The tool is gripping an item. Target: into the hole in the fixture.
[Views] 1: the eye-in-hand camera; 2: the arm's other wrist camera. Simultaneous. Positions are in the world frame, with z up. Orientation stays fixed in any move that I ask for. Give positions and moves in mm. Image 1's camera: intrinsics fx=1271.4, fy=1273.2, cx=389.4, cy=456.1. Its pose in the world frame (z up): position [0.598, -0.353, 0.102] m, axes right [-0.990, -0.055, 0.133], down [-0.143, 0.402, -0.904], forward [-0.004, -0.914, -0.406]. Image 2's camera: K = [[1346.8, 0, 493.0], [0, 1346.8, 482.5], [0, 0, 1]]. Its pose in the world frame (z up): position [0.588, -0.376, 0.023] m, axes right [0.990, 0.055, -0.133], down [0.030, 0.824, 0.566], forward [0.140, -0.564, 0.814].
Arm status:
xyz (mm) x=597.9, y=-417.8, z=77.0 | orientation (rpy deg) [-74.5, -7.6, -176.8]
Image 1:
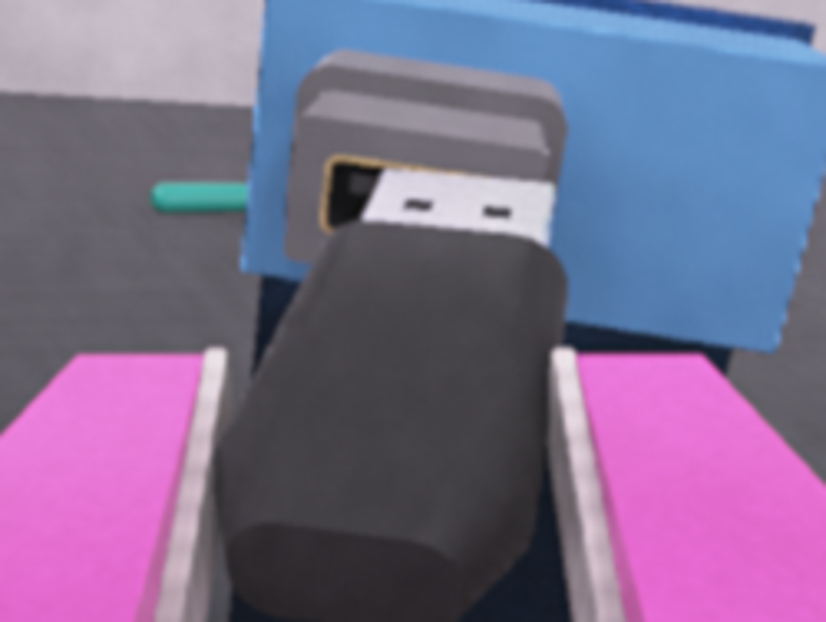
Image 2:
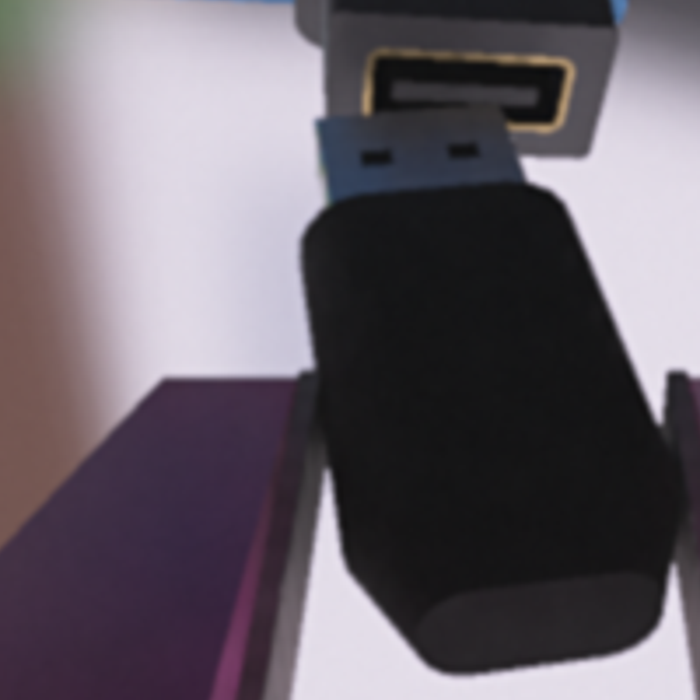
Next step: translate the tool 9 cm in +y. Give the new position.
x=597.9, y=-327.8, z=77.0
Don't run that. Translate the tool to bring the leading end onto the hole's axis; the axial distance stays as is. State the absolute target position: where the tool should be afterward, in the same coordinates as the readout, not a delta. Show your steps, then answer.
Now at x=597.9, y=-417.8, z=77.0
Move by x=4.0, y=-0.1, z=-1.5
x: 597.9 + 4.0 = 601.9
y: -417.8 - 0.1 = -417.9
z: 77.0 - 1.5 = 75.5
Answer: x=601.9, y=-417.9, z=75.5
